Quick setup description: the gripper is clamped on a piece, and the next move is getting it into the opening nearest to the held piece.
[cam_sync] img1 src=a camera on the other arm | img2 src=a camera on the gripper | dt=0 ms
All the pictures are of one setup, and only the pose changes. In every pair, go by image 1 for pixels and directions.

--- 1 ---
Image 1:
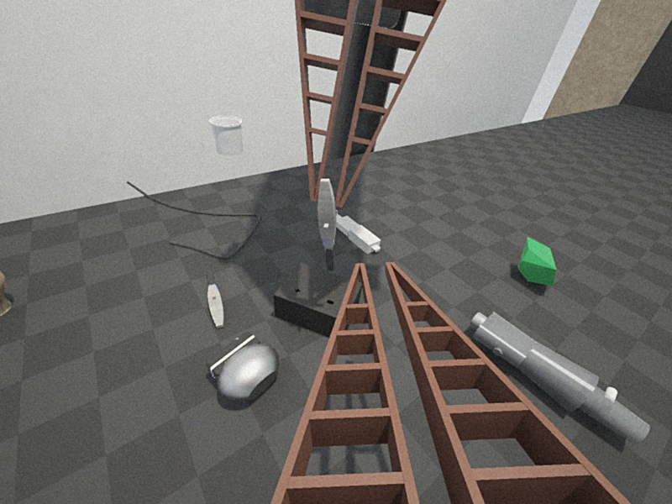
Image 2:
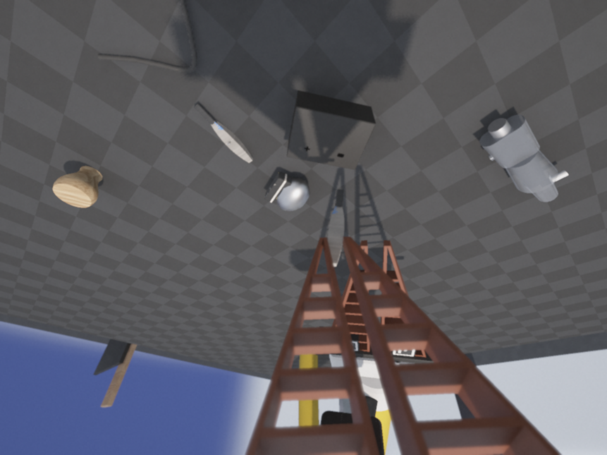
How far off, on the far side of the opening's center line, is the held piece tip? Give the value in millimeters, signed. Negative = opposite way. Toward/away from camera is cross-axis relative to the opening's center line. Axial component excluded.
-3.2
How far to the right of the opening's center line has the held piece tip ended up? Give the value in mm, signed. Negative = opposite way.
-1.7
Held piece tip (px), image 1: [330, 269]

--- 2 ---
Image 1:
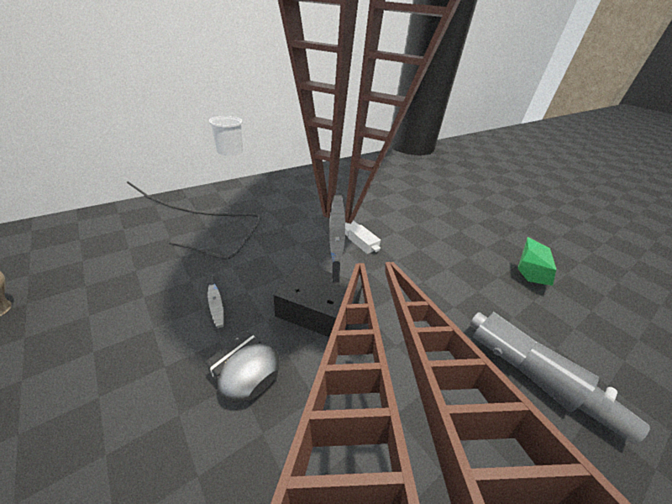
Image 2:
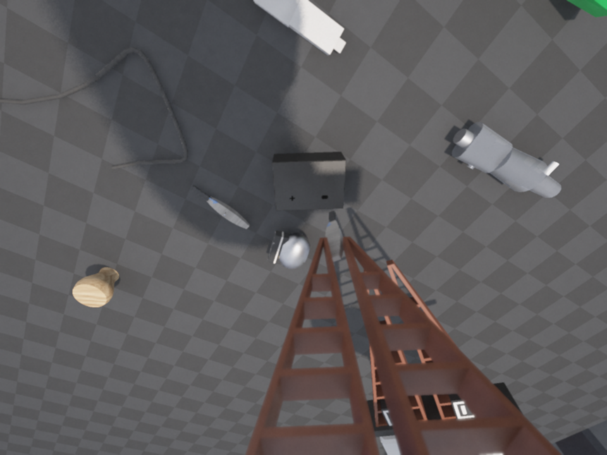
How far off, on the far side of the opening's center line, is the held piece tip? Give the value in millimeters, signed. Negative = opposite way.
-2.2
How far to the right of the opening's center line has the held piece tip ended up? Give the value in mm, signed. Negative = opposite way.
1.7
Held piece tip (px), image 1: [335, 281]

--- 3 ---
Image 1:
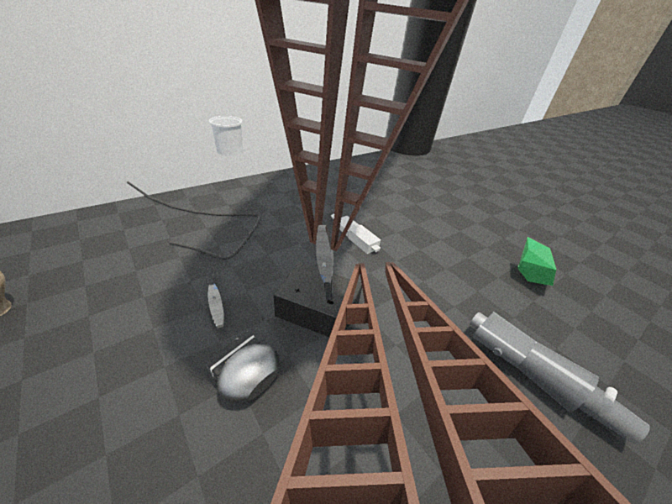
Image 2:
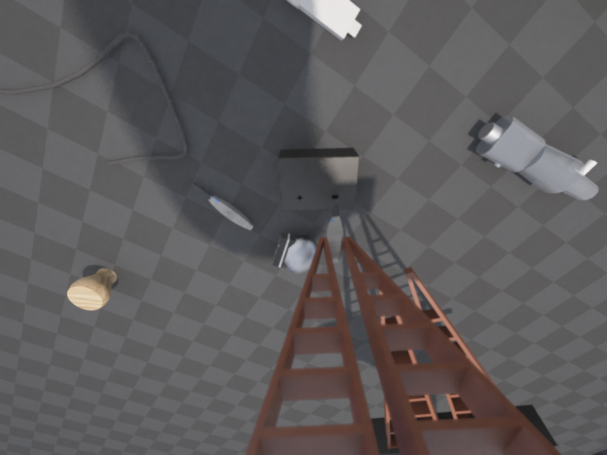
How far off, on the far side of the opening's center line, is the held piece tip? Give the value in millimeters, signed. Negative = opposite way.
-3.0
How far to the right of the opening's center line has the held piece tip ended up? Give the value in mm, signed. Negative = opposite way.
-0.7
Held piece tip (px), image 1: [329, 298]

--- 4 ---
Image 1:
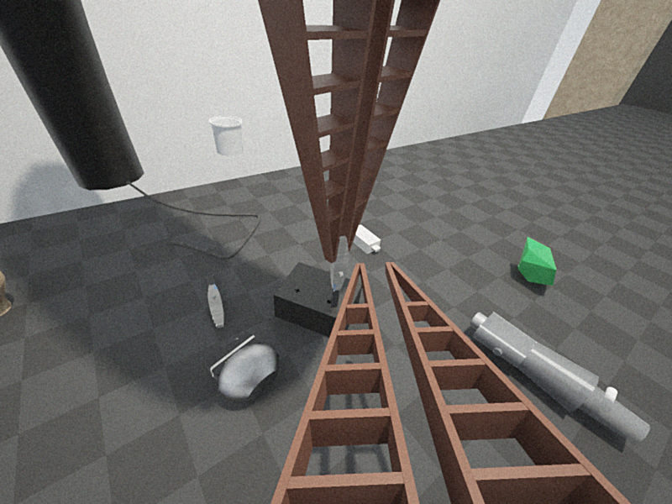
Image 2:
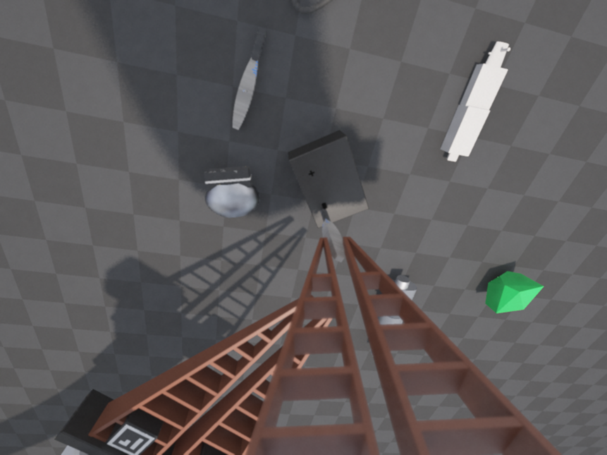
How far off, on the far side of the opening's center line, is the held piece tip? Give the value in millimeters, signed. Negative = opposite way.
-2.4
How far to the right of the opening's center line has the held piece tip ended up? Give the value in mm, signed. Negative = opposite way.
2.4
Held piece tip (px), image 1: [334, 305]

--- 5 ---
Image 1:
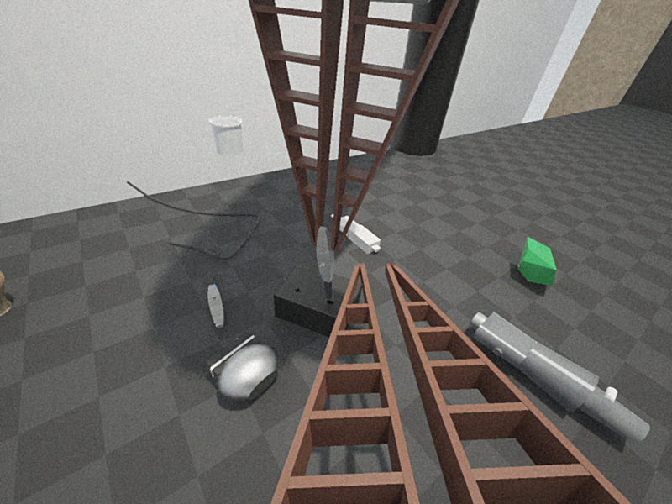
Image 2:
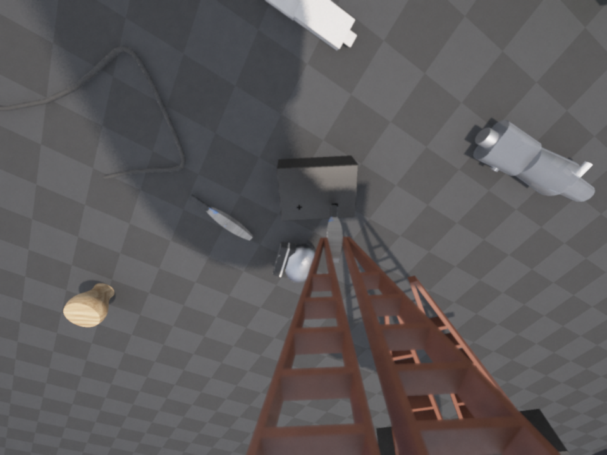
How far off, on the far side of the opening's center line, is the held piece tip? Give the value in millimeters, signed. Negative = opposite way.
0.7
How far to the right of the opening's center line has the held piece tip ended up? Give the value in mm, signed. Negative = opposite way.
-0.9
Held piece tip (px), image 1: [329, 297]
